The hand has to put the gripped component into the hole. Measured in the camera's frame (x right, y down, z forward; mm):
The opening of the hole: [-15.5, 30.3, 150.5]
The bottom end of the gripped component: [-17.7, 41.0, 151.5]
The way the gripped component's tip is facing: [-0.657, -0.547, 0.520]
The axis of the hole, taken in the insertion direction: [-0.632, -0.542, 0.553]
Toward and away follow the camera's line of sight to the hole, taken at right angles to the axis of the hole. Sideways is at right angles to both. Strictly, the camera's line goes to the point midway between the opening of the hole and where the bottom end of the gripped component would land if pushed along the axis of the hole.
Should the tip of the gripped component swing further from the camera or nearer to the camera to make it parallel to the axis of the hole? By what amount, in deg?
Further, 2°
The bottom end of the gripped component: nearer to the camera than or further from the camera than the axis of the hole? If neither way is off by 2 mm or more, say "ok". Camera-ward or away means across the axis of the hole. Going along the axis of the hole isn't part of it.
Further
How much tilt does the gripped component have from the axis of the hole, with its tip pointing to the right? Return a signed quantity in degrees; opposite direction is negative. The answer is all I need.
-1
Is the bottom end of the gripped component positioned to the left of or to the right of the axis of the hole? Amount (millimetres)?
Left, 8.2 mm
